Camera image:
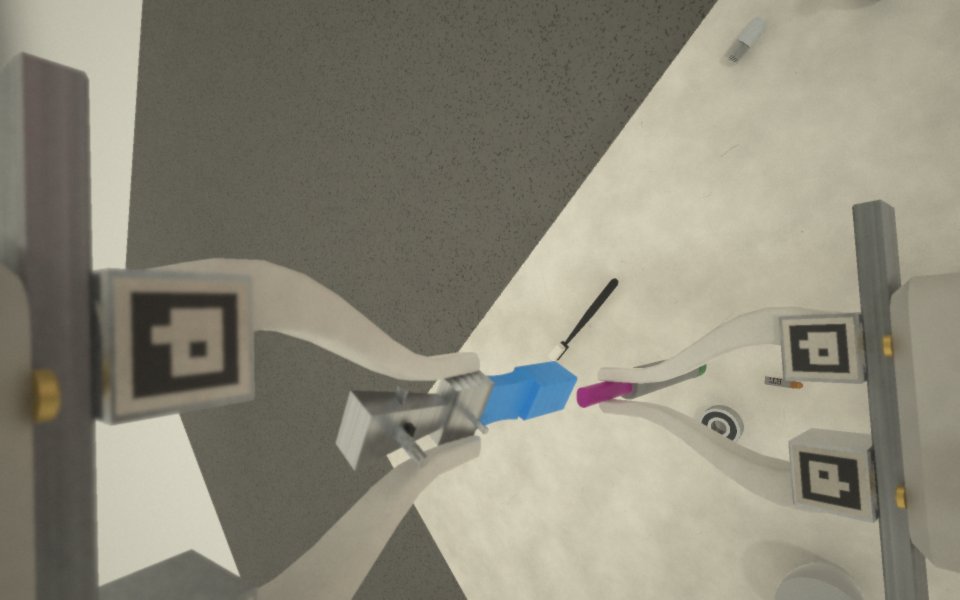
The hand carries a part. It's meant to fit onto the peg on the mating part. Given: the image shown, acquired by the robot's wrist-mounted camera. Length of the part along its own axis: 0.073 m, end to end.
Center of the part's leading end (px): (558, 385)
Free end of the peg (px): (582, 397)
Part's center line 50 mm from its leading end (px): (436, 411)
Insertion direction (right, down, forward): [0.68, -0.02, 0.73]
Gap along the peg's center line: 18.4 mm
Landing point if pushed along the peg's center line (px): (588, 377)
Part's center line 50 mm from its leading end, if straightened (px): (441, 413)

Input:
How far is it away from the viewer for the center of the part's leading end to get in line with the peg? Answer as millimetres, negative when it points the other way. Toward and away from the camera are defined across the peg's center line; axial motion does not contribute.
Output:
4.8

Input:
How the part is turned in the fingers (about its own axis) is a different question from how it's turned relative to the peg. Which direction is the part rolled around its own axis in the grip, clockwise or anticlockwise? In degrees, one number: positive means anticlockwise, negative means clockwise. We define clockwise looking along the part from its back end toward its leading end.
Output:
-28

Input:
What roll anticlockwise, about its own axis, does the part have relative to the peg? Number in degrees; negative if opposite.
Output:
-28

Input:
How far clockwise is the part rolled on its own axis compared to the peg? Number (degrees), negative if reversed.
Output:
28

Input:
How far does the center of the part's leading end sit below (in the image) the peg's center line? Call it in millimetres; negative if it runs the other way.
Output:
-5.9

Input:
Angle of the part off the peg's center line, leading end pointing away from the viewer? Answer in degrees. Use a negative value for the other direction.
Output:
-2
